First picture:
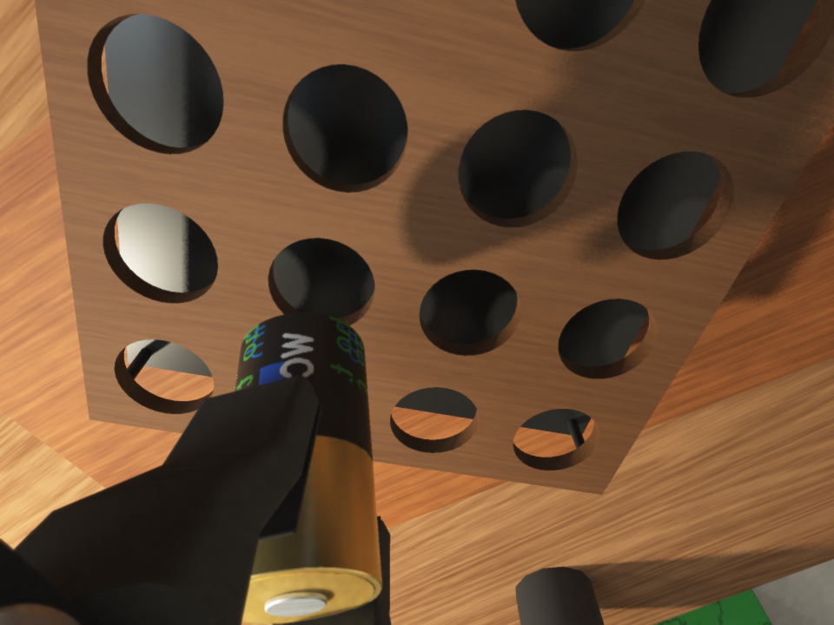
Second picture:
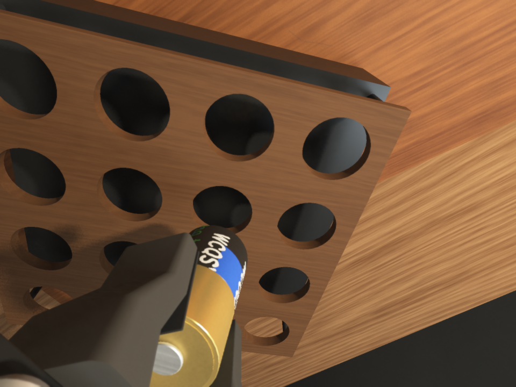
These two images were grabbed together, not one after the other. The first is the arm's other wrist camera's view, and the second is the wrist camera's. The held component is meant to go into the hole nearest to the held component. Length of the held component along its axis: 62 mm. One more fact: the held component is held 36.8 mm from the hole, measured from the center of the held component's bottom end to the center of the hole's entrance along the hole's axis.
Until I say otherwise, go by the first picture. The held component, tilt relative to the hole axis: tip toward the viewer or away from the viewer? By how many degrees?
Toward, 12°

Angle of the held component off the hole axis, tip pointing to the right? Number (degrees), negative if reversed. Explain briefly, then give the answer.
Tip at (304, 353)
50 mm back along its center line: (298, 541)
If it were straight, that would be at (257, 510)
The difference has a component of 49.7 px to the right
At about 5.1 px/mm, that's 49.7 / 5.1 = 9.7 mm
Its rear end leans asin(9.7 / 50) = 11° that way, so its tip points to the left
Answer: -11
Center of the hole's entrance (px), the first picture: (321, 286)
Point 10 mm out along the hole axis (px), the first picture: (317, 302)
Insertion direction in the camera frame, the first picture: [-0.02, -0.52, 0.86]
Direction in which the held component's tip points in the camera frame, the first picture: [-0.13, -0.71, 0.69]
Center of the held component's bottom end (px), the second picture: (213, 256)
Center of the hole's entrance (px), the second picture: (221, 212)
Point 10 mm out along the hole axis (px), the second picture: (220, 222)
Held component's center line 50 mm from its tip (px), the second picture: (177, 330)
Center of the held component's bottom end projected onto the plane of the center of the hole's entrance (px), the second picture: (220, 211)
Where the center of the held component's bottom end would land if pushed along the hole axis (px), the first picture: (323, 287)

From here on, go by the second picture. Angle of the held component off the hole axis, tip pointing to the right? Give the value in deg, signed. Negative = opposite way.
9
